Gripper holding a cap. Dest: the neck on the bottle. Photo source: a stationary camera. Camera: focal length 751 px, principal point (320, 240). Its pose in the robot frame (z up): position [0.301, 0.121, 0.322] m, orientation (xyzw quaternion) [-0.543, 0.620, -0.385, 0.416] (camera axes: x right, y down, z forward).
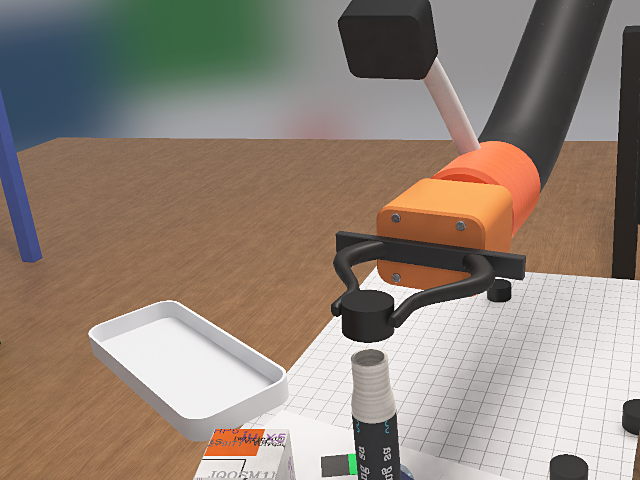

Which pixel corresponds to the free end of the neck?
(369, 356)

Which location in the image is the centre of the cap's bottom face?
(368, 330)

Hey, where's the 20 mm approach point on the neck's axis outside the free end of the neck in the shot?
(365, 316)

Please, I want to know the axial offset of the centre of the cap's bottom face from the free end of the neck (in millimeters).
14

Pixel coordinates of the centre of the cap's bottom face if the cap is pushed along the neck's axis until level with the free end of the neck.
(370, 359)

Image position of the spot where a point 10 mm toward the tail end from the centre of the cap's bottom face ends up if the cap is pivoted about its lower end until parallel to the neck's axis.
(366, 309)

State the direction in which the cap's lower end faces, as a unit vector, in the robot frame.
[-0.01, 0.06, -1.00]

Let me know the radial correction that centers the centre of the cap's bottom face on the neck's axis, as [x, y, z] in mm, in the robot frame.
[2.0, 0.3, 0.0]

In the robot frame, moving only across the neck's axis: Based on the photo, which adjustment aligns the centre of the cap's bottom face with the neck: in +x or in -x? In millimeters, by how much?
2 mm +x
